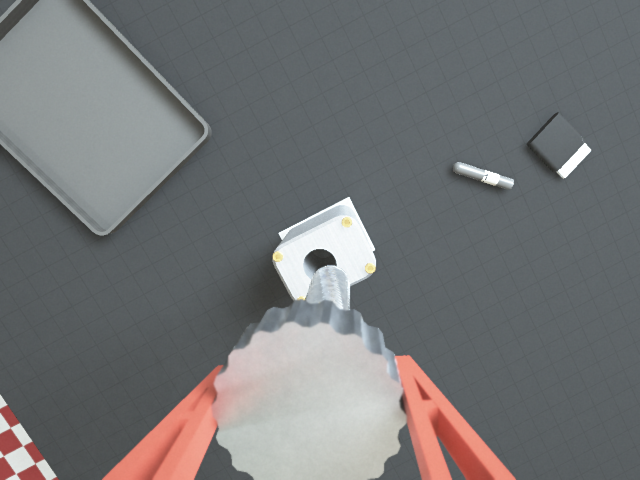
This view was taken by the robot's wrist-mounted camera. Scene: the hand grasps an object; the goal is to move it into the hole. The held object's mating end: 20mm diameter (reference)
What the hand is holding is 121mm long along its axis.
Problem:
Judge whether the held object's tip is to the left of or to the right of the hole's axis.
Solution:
Right

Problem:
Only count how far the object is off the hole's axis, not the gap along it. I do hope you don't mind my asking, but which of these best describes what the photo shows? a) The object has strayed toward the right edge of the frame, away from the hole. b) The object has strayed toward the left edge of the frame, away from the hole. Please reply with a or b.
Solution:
a

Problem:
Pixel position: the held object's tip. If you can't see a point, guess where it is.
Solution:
[330, 283]

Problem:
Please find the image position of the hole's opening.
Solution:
[319, 265]

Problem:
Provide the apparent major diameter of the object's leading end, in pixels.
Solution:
36 px

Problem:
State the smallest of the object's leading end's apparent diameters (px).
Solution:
34 px

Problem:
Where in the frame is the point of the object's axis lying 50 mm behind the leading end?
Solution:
[324, 316]

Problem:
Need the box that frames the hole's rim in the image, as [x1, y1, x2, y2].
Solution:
[303, 248, 336, 281]

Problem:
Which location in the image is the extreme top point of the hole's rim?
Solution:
[319, 248]

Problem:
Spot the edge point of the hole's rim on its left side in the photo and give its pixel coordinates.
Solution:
[303, 265]

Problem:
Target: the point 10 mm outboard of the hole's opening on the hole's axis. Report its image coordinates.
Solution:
[319, 269]

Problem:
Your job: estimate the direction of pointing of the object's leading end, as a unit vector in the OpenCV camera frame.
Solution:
[0.07, -0.18, 0.98]

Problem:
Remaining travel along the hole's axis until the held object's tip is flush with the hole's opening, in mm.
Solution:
Can't tell exactly when looking along the axis: probably 26 to 54 mm. A side view would help.

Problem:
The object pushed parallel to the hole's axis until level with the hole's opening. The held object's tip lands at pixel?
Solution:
[331, 264]

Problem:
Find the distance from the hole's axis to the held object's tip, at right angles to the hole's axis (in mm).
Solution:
7.1 mm
